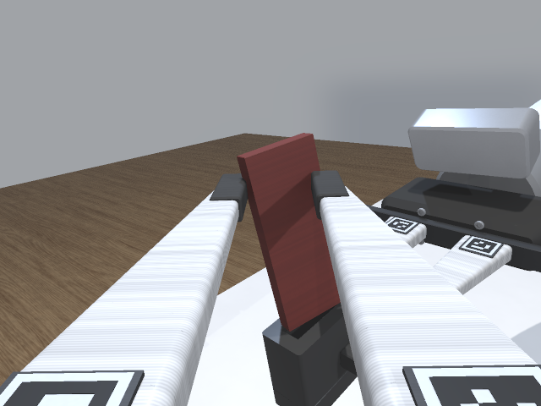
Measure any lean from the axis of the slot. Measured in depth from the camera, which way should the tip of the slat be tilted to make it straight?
Away from the camera

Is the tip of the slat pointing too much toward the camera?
Yes

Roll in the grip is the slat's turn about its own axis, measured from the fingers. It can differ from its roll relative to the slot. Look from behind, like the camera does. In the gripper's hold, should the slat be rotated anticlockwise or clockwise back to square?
It should be rotated clockwise by 32 degrees.

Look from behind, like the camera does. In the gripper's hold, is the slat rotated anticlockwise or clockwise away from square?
It's rotated anticlockwise by 32 degrees.

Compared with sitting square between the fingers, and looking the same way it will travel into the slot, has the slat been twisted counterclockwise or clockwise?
counterclockwise

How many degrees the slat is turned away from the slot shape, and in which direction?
14° clockwise

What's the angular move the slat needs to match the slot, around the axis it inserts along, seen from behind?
14 degrees counterclockwise

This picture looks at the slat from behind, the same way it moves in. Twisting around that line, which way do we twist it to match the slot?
Counterclockwise.

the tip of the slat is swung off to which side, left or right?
right

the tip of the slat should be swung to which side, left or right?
left

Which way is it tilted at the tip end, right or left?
right
